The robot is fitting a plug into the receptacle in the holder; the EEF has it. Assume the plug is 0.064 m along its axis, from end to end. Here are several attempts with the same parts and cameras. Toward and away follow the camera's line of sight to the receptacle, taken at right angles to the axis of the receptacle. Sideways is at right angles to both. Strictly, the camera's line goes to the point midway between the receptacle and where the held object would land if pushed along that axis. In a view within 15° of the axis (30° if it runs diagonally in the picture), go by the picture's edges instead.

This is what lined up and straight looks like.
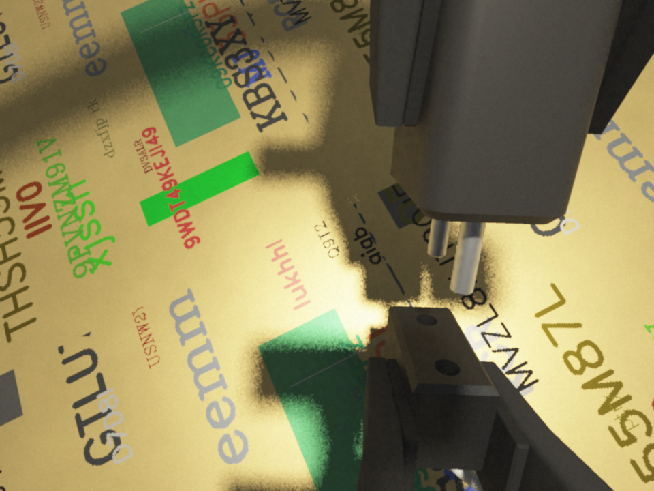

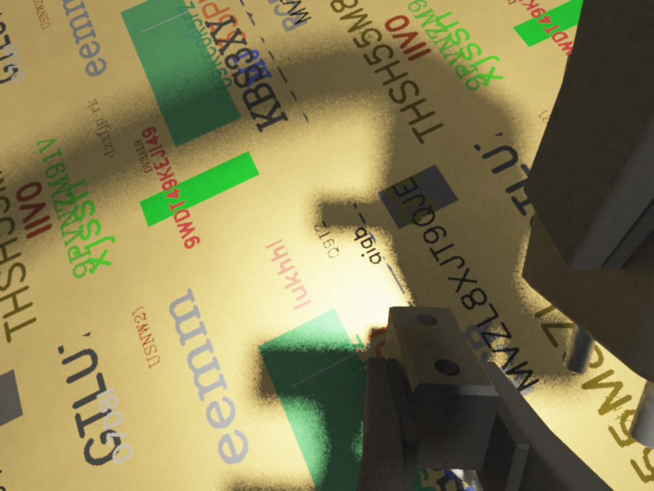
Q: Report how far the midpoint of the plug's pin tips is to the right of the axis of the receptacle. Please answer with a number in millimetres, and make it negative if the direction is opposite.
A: +33
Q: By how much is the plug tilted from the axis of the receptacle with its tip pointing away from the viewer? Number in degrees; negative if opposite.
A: -2
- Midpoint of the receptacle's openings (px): [435, 341]
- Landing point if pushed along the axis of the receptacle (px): [603, 402]
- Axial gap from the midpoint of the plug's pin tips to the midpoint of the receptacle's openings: 1 mm

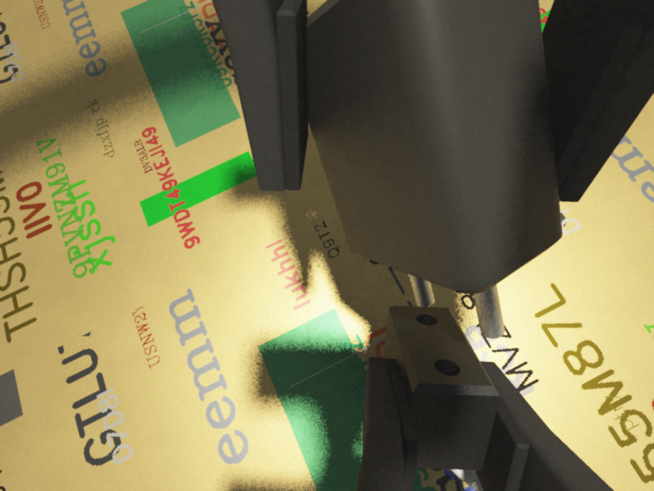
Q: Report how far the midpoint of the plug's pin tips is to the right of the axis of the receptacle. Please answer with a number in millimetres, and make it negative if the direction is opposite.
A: +3
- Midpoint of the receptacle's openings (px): [435, 341]
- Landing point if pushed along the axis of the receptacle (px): [449, 353]
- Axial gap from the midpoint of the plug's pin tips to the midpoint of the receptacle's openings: 10 mm

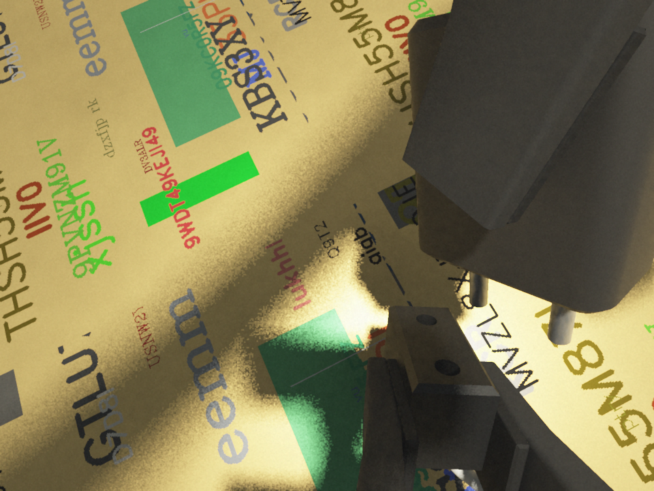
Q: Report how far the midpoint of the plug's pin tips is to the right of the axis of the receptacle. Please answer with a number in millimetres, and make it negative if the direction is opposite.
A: +16
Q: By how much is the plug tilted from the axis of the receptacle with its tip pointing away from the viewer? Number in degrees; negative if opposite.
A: +11
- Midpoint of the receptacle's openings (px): [435, 341]
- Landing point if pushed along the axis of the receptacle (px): [509, 344]
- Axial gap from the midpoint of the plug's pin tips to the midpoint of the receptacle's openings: 7 mm

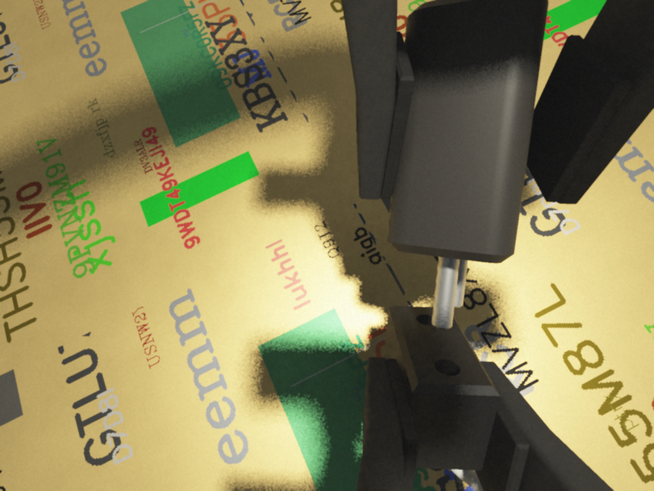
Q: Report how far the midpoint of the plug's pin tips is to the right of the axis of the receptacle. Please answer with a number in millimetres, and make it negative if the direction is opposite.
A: +2
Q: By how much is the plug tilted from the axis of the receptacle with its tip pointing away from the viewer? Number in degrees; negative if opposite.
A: -12
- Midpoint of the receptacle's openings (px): [435, 341]
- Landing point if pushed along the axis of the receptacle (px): [445, 332]
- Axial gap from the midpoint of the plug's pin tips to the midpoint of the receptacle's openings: 5 mm

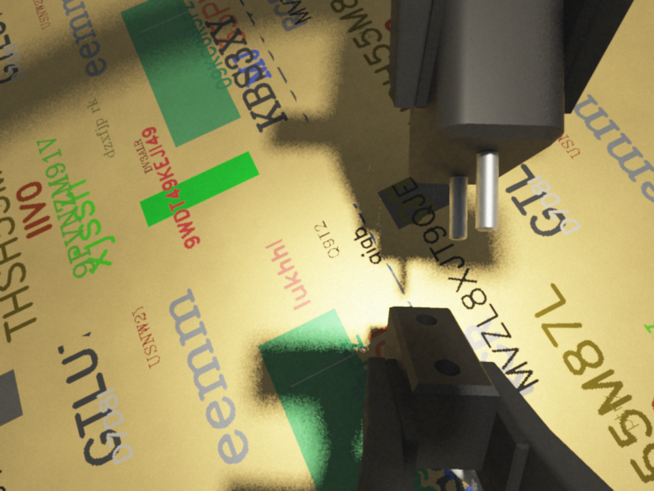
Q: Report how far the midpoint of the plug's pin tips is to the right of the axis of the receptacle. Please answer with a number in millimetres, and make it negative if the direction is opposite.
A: +4
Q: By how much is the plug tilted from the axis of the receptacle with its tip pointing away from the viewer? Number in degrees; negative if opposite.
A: -24
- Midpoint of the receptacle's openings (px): [435, 341]
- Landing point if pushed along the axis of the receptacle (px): [454, 326]
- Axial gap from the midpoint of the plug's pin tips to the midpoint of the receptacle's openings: 25 mm
